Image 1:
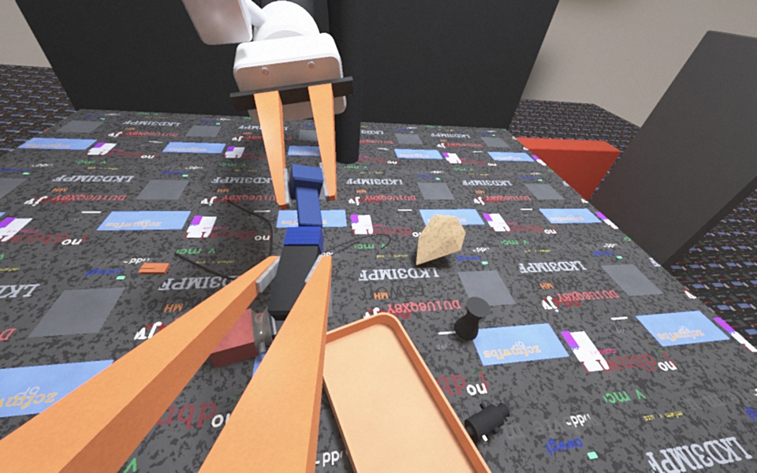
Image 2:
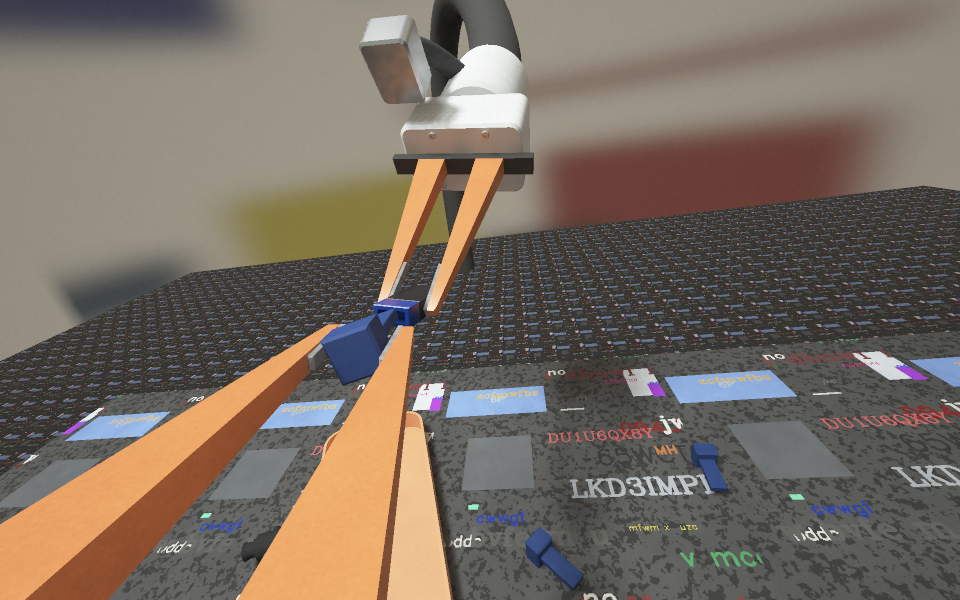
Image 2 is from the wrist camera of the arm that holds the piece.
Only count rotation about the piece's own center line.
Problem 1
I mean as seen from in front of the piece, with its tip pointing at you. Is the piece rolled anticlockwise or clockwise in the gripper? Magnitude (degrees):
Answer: 21.7° clockwise
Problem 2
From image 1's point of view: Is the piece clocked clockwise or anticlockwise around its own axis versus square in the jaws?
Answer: Clockwise
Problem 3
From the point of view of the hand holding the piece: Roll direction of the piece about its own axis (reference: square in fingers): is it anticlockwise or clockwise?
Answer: Anticlockwise
